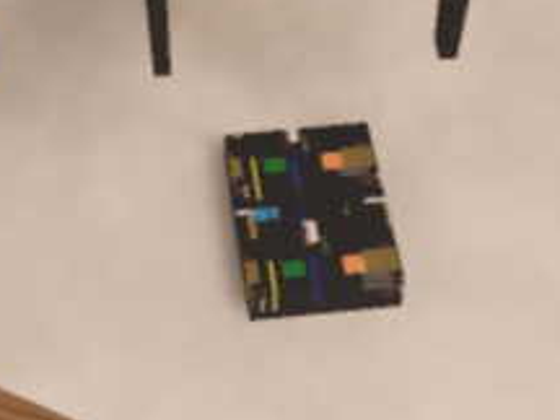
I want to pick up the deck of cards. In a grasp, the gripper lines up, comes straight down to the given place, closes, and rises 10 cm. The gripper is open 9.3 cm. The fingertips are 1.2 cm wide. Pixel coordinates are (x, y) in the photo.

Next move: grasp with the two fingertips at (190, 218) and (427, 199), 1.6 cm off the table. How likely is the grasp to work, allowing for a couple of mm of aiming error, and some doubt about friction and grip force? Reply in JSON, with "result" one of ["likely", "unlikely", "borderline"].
{"result": "borderline"}
